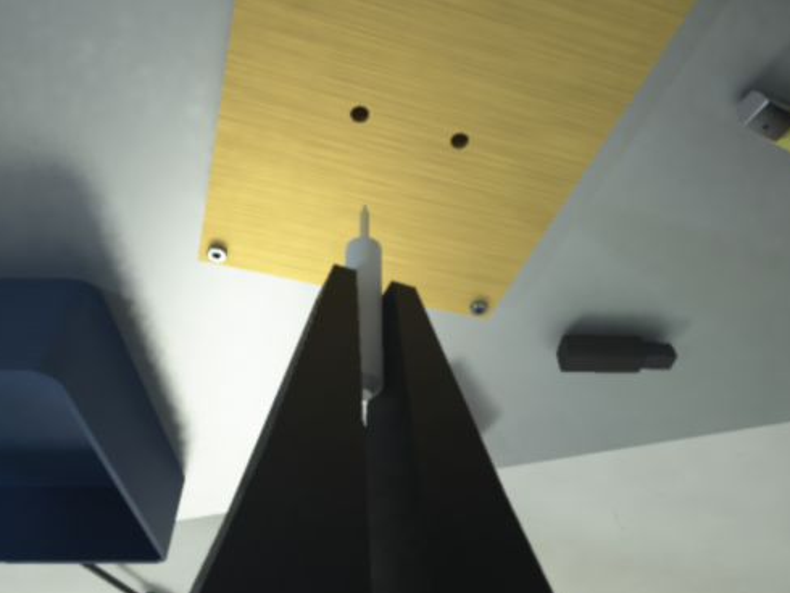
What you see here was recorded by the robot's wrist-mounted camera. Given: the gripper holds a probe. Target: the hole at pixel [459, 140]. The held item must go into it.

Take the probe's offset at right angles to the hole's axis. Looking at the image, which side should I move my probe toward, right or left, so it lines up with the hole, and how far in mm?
Right, 24 mm
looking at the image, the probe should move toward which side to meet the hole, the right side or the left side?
the right side
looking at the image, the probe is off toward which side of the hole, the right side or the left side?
the left side
